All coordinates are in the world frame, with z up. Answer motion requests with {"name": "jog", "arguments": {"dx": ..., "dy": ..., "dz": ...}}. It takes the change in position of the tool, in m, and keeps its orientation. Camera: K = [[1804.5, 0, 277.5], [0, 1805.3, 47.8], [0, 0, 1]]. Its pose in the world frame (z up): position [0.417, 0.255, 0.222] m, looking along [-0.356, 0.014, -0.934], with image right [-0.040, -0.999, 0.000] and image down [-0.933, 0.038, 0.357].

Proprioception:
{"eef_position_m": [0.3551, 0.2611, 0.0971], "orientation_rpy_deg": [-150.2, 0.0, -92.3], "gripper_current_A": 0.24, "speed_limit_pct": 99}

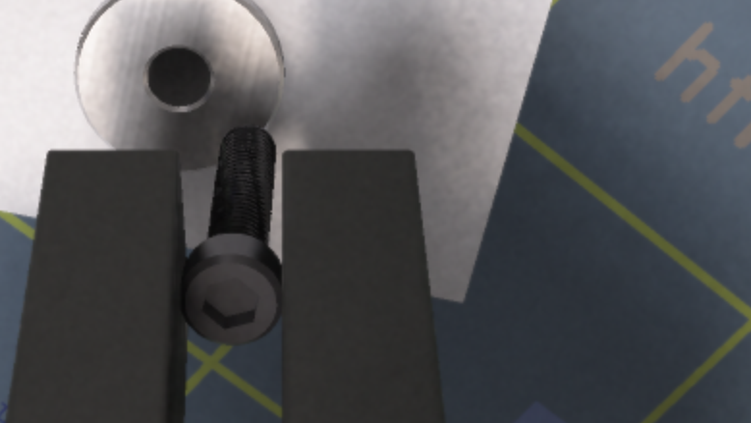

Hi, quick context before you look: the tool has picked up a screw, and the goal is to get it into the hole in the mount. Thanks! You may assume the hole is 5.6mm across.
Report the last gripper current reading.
0.24 A
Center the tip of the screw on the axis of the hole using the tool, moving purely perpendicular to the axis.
{"name": "jog", "arguments": {"dx": 0.0051, "dy": 0.0060, "dz": 0.0000}}
